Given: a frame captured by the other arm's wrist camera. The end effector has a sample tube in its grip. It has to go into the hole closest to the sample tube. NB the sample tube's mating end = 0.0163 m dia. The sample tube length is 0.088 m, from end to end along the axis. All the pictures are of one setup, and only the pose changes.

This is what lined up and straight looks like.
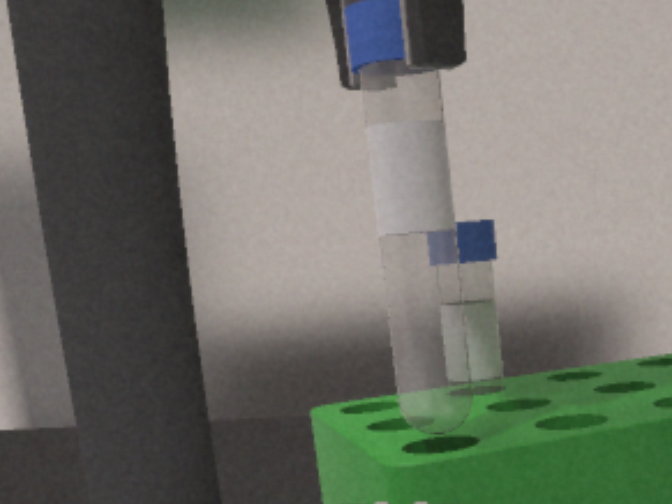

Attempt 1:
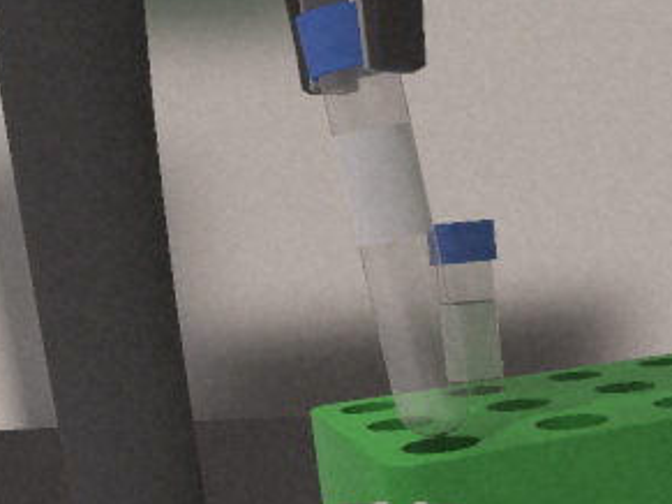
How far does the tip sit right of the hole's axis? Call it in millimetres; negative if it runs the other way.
0.2

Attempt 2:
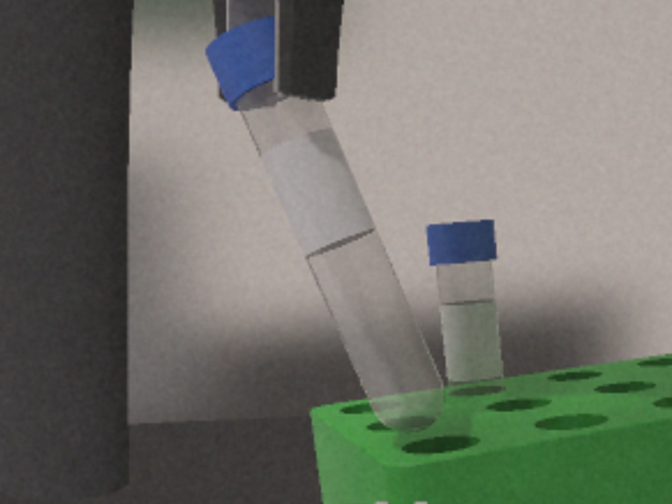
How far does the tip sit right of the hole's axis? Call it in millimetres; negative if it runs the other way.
-3.6
